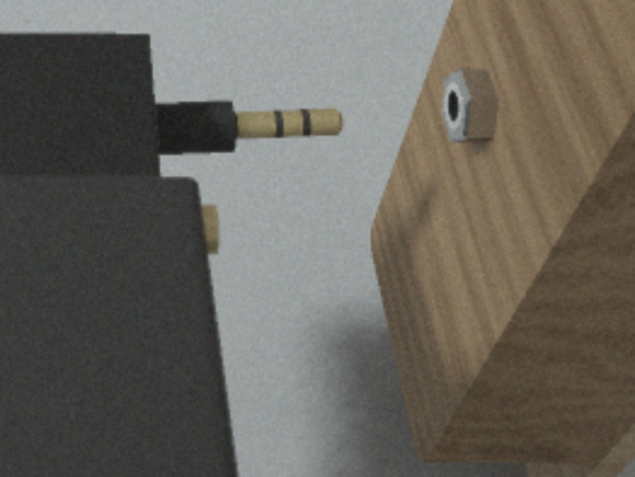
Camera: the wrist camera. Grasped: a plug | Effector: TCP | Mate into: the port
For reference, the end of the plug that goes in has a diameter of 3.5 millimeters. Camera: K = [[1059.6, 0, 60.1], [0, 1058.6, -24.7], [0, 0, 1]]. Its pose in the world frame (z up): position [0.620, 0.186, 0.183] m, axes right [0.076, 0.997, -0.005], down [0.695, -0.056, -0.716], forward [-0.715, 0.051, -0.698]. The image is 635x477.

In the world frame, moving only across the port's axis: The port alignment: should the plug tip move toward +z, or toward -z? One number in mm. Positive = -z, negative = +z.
-4.5

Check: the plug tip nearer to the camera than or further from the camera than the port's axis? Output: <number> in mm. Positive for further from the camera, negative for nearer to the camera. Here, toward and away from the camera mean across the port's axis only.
+4.1

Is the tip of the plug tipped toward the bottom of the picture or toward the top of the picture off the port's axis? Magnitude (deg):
up, 2.8°

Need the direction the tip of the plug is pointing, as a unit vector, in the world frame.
[0.04, 1.00, 0.01]

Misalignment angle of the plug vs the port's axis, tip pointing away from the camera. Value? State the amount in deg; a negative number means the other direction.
+1.3

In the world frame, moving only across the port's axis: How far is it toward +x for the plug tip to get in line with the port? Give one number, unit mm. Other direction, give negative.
+0.9

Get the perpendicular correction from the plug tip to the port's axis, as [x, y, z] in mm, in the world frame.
[0.9, -0.1, 4.5]

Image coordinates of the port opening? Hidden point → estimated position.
[453, 106]

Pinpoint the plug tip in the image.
[340, 121]

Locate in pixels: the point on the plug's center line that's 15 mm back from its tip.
[223, 126]

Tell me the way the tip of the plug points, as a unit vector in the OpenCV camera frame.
[1.00, -0.04, 0.02]

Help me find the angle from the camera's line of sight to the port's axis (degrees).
70.5°

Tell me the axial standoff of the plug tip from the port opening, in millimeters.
13.1 mm

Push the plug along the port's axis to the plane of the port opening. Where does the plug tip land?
[442, 122]

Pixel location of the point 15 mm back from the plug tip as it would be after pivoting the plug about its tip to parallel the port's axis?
[223, 120]
